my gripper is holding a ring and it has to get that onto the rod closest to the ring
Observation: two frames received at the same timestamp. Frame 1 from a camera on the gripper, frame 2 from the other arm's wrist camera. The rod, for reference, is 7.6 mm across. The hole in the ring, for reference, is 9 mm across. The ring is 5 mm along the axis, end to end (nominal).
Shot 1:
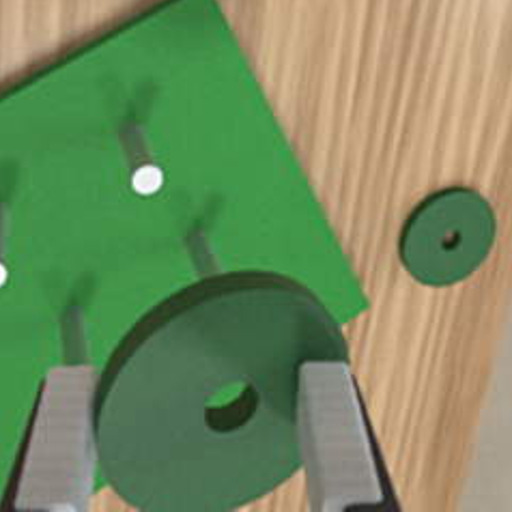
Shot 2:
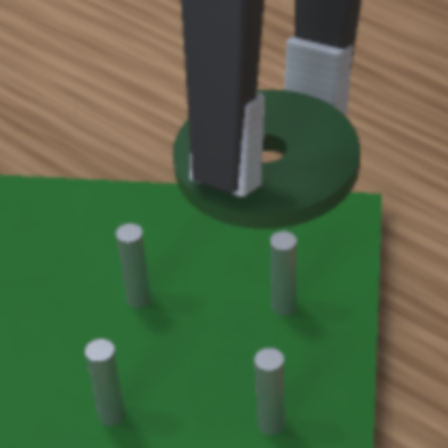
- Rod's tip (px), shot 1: (147, 180)
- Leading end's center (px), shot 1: (221, 383)
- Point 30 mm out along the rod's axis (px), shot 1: (173, 248)
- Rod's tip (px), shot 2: (269, 359)
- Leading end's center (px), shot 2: (267, 164)
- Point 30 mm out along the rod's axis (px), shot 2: (266, 280)
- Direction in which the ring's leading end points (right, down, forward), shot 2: [0.00, 0.67, 0.74]
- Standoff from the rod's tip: 67.4 mm
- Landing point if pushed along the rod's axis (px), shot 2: (272, 358)
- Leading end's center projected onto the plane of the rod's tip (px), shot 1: (145, 177)
